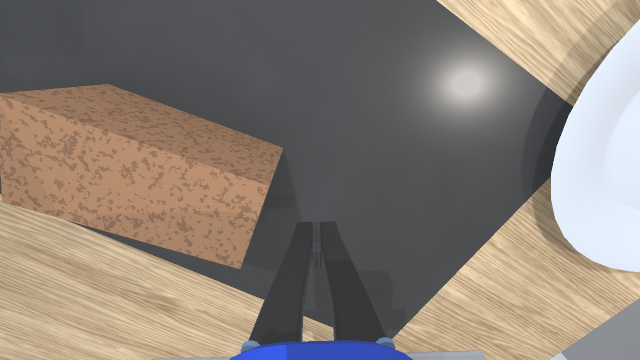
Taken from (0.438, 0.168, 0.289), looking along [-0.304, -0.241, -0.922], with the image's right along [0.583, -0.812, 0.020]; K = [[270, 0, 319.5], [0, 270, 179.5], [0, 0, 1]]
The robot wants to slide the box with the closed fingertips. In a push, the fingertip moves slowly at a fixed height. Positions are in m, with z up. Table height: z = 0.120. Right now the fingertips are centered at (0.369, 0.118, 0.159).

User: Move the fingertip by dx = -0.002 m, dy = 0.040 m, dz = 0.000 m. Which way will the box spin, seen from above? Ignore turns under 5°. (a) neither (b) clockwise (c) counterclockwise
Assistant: a

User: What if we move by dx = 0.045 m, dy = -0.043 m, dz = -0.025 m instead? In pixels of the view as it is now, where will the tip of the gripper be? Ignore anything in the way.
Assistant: (412, 191)

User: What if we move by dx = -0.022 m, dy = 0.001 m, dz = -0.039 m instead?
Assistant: (297, 220)
